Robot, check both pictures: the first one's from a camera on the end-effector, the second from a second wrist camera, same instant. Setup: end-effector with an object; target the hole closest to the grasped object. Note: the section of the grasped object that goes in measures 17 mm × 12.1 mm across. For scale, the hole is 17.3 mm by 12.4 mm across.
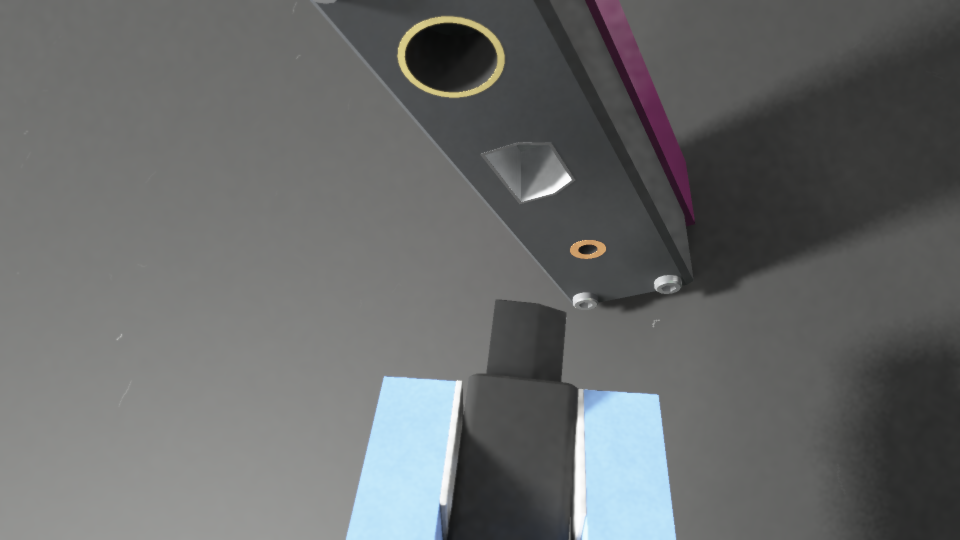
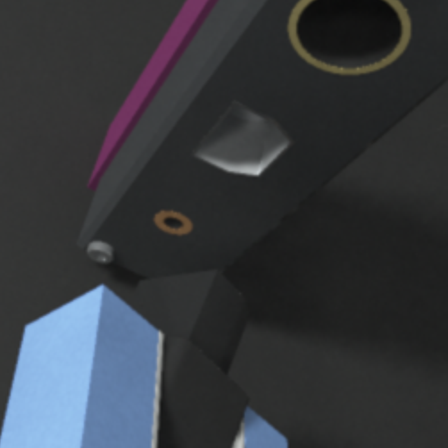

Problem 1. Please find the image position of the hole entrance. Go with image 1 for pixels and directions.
(531, 171)
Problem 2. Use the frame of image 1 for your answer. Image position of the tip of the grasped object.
(529, 320)
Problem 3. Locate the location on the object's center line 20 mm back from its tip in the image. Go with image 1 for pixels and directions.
(518, 432)
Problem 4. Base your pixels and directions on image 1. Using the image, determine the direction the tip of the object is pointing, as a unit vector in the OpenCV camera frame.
[0.12, -0.90, 0.42]
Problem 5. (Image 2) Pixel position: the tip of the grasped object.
(199, 296)
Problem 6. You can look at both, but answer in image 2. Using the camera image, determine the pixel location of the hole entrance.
(244, 145)
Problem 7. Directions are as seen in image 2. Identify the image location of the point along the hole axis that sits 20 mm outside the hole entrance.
(222, 234)
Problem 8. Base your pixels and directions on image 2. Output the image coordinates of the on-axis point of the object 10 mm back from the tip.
(177, 348)
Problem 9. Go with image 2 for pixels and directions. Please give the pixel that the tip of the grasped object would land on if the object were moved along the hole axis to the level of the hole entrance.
(238, 143)
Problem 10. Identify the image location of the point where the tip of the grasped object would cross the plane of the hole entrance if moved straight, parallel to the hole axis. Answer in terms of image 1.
(527, 173)
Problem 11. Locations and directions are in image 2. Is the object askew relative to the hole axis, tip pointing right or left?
Right
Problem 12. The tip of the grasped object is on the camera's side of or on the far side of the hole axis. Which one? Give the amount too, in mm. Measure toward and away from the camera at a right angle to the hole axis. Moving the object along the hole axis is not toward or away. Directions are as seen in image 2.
0 mm
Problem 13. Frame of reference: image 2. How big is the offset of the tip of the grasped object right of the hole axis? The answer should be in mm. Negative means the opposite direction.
-1
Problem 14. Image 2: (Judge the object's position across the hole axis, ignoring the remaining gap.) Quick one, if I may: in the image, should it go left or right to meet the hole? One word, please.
right
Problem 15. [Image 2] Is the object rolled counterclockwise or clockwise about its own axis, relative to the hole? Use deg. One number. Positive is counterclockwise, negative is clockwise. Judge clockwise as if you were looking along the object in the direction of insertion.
-26
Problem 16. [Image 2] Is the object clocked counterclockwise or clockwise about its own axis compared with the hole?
Clockwise
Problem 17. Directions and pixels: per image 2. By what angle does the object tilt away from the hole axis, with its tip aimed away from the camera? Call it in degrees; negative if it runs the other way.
1
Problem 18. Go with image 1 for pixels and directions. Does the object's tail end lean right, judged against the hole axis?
No
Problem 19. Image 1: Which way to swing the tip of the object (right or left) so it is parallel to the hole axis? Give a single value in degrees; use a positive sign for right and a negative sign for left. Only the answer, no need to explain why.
-6
